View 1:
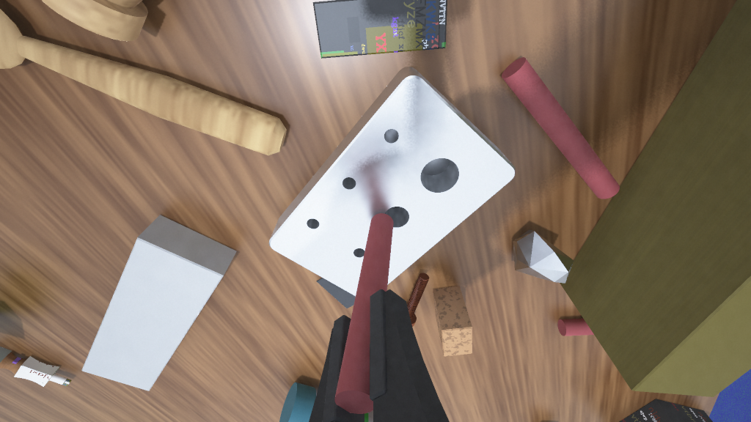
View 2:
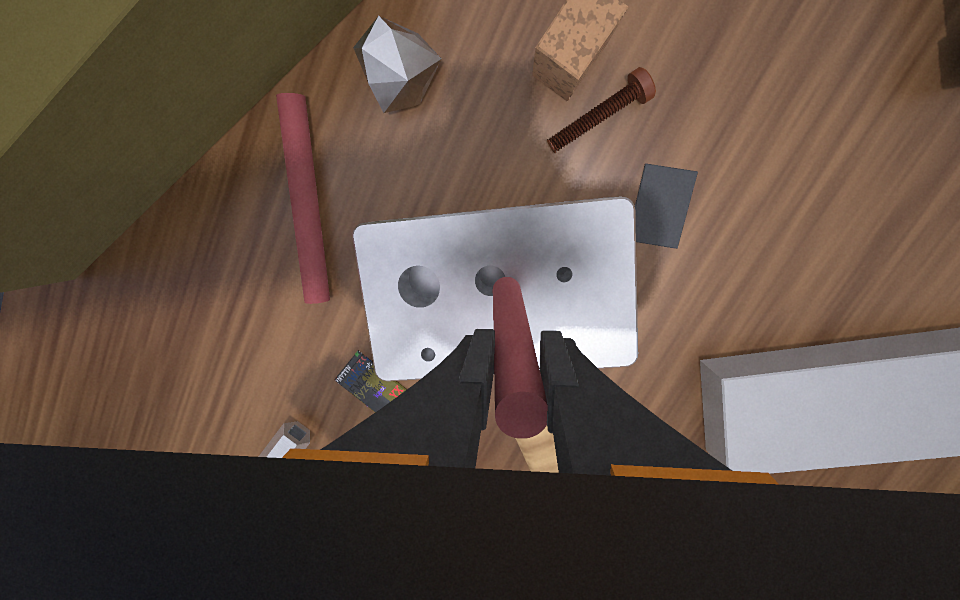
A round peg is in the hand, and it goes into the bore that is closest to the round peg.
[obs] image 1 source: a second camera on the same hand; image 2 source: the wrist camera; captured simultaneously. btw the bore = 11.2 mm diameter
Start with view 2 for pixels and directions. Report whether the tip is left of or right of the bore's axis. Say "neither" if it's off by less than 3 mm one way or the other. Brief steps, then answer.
Tip at [506, 290], bore at [490, 280]
Gap along the axis ≈ 1.5 mm
Pushed straight in, it lands at [506, 289]
Its miss has a component of 16.5 px right
Scale that way ≈ 2.77 px/mm
Offset = 16.5 / 2.77 = 6.0 mm
Answer: Right
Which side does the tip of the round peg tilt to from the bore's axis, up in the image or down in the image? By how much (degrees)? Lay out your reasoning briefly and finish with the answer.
Tip at [506, 290]
50 mm back along its center line: [514, 350]
If it were straight, that would be at [501, 332]
The difference has a component of 18.0 px down in the image
At about 3.9 px/mm, that's 18.0 / 3.9 = 4.6 mm
Its rear end leans asin(4.6 / 50) = 5° that way, so its tip points up in the image
Answer: Up, 5°
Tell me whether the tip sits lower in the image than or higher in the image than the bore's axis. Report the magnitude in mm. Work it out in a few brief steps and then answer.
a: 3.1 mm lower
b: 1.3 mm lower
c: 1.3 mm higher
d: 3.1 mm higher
Tip at [506, 290], bore at [490, 280]
Gap along the axis ≈ 1.5 mm
Pushed straight in, it lands at [506, 289]
Its miss has a component of 8.4 px down in the image
Scale that way ≈ 2.72 px/mm
Offset = 8.4 / 2.72 = 3.1 mm
Answer: a
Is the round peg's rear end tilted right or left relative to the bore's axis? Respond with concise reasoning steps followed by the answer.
Tip at [506, 290]
50 mm back along its center line: [514, 350]
If it were straight, that would be at [501, 332]
The difference has a component of 12.8 px right
At about 4.1 px/mm, that's 12.8 / 4.1 = 3.1 mm
Its rear end leans asin(3.1 / 50) = 4° that way, so its tip points left
Answer: Right
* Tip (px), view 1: [382, 222]
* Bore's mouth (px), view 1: [396, 217]
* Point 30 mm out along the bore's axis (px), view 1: [401, 263]
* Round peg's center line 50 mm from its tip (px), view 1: [368, 311]
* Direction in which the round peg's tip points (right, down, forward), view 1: [0.10, -0.52, 0.85]
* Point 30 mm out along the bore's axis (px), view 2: [483, 299]
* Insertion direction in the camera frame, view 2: [0.09, -0.23, 0.97]
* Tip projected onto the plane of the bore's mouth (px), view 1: [382, 221]
